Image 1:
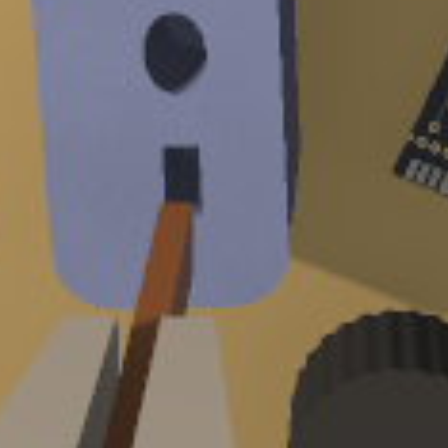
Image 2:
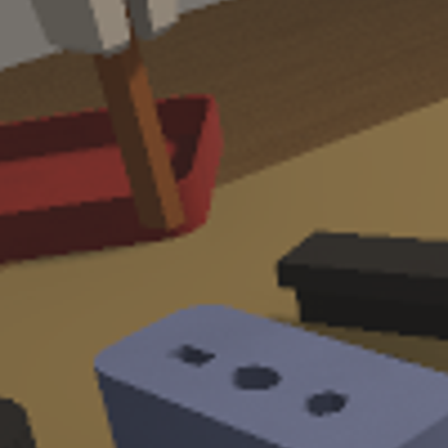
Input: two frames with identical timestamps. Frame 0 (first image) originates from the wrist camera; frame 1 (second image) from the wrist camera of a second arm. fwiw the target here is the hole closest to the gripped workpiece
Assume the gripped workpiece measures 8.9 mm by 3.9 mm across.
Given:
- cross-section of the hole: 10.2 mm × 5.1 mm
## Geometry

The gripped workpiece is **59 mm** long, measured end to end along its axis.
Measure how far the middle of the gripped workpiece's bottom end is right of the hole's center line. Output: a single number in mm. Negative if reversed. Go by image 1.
1.4
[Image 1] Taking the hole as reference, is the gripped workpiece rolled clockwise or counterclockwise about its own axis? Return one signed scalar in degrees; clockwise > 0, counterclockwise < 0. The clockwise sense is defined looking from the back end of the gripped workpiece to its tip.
2
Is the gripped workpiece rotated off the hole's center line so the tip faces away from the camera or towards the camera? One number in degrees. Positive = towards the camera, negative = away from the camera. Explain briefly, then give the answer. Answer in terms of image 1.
If it were straight, the gripped workpiece would be seen about 23° from end-on
It's seen about 29° from end-on
Its back end leans 29 - 23 = 6° away from the camera, so its tip points towards the camera
Answer: 6
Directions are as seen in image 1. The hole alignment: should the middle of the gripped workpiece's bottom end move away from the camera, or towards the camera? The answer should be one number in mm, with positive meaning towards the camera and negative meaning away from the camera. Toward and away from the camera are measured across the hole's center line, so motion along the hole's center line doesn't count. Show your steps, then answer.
Image 1: tip at [177, 235], hole at [182, 180]
Image 2: tip at [163, 224], hole at [191, 355]
Let g be the gap along the axis, d the offset away from image 1's camera, and s the offset to the right in image 1
s ≈ 1.4 mm
In image 1 it looks 6.6 mm out along the axis: 0.36 g + 0.93 d - 0.01 s = 6.6
In image 2 it looks 24.2 mm out along the axis: 0.9 g + 0.41 d - 0.13 s = 24.2
Solving: g = 29.0 mm, d = -4.1 mm
Answer: -4.1
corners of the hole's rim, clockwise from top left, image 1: [161, 146], [198, 145], [202, 213], [166, 214]
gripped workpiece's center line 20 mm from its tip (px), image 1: [159, 322]
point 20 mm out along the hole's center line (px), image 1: [166, 234]
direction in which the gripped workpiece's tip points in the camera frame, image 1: [0.05, -0.34, 0.94]
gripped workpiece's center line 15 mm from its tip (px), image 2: [140, 143]
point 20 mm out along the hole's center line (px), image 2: [171, 261]
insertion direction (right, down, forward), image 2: [0.16, 0.84, 0.52]
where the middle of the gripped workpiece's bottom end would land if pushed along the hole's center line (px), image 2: [192, 364]
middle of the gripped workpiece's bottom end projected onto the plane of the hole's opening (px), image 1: [199, 156]
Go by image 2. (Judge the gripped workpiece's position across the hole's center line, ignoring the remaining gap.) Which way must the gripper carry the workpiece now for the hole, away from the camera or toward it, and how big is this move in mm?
Away from the camera, 4.3 mm.
